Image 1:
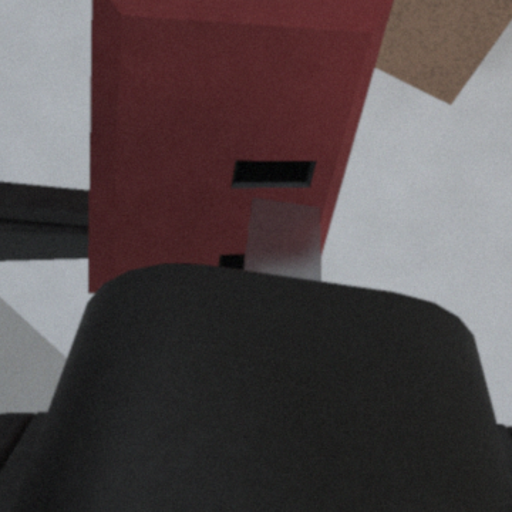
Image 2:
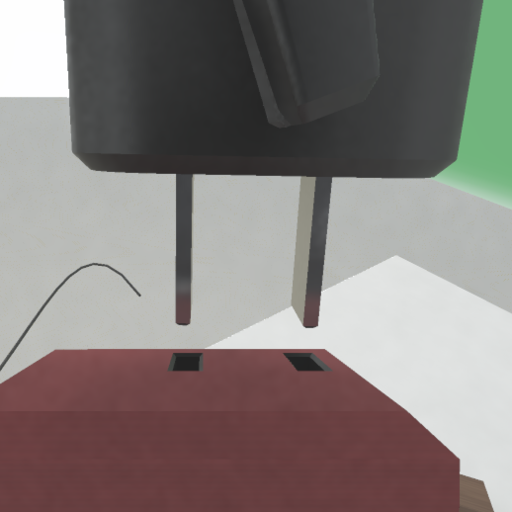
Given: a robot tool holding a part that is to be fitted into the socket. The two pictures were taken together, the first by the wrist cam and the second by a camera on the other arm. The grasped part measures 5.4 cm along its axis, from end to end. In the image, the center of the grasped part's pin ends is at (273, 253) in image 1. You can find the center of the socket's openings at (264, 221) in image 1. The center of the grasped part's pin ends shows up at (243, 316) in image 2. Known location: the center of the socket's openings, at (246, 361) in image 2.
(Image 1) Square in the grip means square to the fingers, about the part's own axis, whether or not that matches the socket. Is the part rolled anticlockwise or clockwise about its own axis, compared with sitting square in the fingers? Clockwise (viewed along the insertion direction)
clockwise

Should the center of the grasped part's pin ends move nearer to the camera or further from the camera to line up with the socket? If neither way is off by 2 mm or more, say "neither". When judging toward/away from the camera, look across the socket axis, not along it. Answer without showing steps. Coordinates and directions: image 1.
neither

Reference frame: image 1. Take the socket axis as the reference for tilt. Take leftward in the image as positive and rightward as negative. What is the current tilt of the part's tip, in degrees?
-13°

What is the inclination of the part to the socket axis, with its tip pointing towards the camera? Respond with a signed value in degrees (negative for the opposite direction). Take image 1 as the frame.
-3

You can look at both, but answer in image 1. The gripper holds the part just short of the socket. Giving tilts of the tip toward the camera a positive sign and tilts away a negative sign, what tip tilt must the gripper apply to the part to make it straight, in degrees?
+3°
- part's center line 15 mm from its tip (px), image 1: (265, 393)
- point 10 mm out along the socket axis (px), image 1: (283, 296)
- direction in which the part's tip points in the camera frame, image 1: [0.02, -0.55, 0.84]
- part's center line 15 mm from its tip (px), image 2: (250, 172)
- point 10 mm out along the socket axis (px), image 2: (246, 267)
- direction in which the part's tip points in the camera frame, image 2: [-0.02, 0.96, 0.26]
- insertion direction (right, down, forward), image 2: [0.00, 1.00, 0.03]
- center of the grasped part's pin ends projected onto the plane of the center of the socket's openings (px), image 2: (243, 361)
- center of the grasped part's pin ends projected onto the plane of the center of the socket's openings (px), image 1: (265, 220)
